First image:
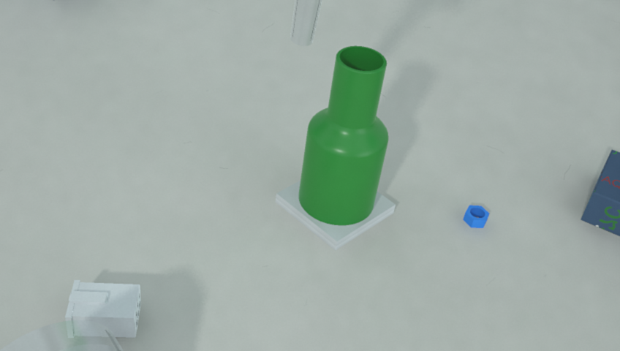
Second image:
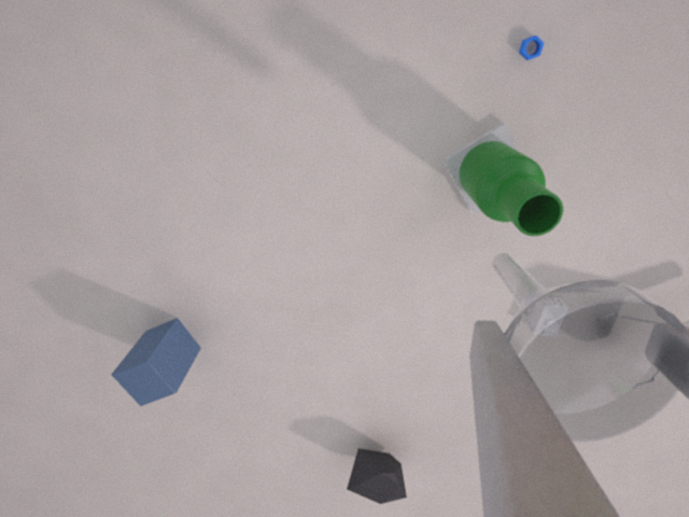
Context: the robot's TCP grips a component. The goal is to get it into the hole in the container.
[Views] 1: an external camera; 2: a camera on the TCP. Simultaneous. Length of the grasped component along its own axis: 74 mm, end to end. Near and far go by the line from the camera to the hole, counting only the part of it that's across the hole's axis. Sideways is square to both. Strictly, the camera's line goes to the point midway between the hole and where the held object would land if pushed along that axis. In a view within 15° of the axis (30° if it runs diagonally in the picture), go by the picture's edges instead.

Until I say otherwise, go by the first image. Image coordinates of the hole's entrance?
(361, 58)
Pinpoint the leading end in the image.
(301, 39)
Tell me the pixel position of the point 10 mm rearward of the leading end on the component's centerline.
(305, 16)
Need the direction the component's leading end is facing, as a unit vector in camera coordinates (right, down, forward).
[-0.16, 0.75, 0.64]
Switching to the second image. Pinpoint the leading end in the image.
(502, 262)
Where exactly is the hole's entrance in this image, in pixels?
(539, 214)
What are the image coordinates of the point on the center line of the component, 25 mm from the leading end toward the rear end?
(525, 289)
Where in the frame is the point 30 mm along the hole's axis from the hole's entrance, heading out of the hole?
(574, 244)
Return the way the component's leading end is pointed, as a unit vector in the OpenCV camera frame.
[0.00, -0.40, 0.92]
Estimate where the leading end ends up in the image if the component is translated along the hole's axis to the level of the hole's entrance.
(501, 261)
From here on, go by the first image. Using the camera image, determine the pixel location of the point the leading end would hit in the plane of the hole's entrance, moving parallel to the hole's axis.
(301, 42)
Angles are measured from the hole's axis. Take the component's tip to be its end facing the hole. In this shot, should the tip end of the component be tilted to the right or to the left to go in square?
It should be tilted to the right.
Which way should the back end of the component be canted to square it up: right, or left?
It should be canted left.
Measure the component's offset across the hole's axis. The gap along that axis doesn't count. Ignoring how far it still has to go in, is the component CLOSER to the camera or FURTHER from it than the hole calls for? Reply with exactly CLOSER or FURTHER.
FURTHER
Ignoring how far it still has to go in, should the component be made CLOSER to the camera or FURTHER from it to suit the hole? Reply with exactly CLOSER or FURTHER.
CLOSER
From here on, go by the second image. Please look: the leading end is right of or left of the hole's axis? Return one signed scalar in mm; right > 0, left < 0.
-23.6
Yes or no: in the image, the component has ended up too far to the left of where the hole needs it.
Yes
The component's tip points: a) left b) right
a
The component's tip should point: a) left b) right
b
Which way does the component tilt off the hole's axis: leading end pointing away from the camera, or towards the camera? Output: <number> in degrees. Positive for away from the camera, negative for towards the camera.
1
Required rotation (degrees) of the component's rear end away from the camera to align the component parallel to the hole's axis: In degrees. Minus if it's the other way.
1
